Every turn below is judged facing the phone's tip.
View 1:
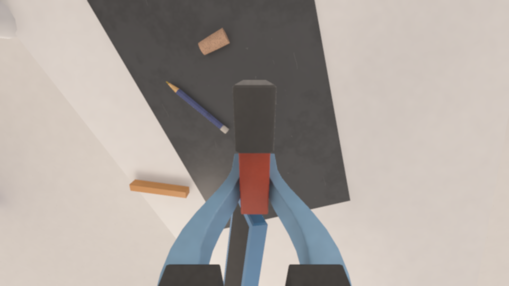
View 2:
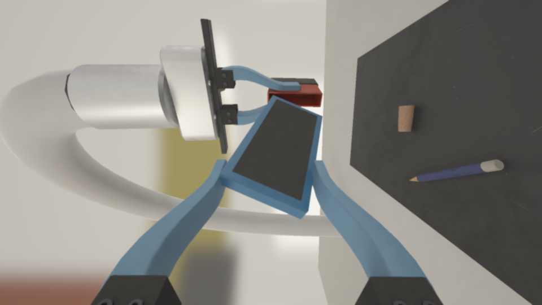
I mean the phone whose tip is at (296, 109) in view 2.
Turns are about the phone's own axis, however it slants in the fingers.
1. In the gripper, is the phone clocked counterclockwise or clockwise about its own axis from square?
Counterclockwise

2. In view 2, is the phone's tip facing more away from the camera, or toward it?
Away
